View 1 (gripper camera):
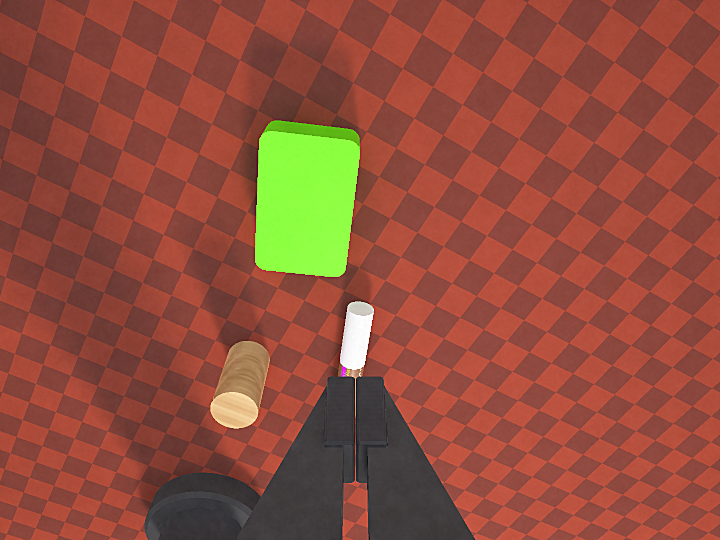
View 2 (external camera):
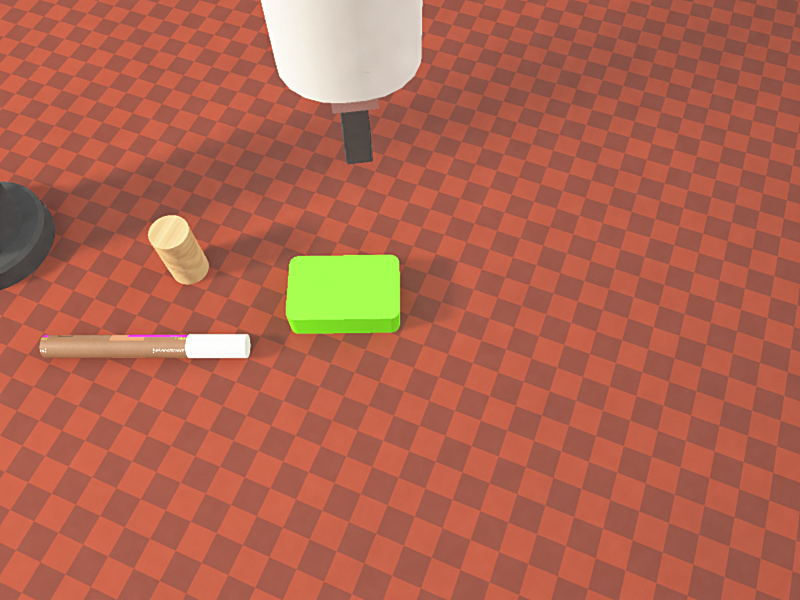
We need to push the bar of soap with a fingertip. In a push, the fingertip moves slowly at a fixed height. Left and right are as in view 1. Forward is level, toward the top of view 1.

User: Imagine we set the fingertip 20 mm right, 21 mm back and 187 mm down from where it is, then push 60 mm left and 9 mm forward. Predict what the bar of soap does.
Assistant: It slides, and turns counterclockwise by about 25° (seen from above).
